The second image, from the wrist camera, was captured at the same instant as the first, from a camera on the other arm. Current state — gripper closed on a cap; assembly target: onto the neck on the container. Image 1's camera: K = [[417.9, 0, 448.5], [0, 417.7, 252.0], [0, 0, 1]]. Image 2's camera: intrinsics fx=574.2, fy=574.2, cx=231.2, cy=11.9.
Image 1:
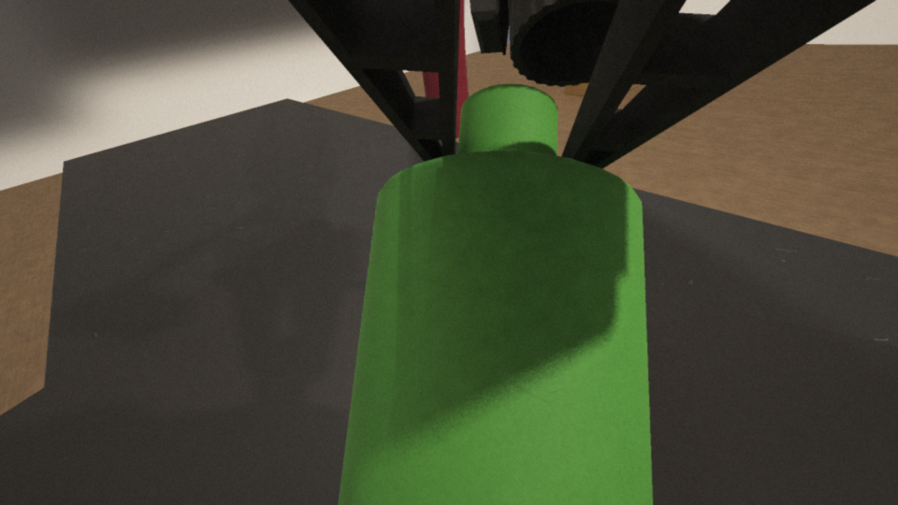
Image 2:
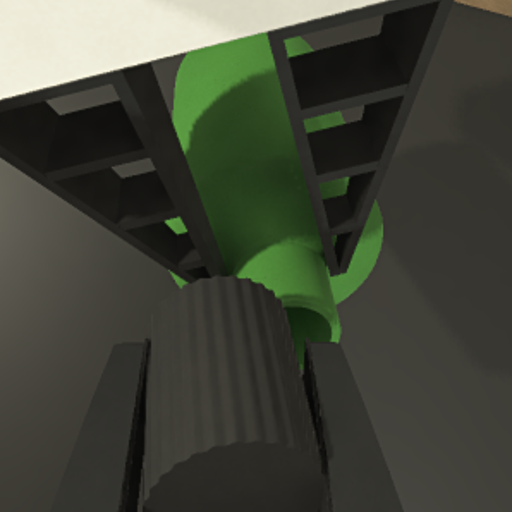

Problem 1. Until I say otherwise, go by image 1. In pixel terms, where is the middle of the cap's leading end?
[576, 46]

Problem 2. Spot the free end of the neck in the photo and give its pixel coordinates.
[508, 112]

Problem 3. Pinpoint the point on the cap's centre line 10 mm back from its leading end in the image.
[573, 4]

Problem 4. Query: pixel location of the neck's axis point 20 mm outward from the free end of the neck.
[512, 40]

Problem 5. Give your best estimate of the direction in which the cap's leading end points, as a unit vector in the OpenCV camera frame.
[0.00, 0.97, -0.22]

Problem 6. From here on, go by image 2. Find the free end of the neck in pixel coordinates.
[288, 337]

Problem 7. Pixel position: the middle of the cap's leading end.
[217, 329]

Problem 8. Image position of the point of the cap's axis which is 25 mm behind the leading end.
[233, 475]

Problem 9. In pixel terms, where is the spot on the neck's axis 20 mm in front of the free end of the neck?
[304, 441]

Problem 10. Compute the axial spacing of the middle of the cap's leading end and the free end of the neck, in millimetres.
6.3 mm

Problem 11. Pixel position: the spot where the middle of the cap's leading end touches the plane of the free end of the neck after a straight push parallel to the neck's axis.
[217, 300]

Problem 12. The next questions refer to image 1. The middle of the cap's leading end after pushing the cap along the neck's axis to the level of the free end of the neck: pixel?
[576, 73]

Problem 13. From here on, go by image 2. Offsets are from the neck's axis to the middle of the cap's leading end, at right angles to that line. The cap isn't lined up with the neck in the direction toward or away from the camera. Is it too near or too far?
Too near

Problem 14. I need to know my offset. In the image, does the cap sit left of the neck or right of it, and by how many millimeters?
Left of it, 13.8 mm

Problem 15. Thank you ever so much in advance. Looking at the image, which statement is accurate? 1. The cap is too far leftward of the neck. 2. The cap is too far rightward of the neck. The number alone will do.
1

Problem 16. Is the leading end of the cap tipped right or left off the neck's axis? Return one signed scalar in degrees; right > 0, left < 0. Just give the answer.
-4

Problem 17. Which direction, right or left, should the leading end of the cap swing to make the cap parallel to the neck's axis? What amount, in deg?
right, 4°

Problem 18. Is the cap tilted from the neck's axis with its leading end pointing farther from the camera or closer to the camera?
farther

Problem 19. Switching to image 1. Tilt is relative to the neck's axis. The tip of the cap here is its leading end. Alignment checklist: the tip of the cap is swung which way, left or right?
right
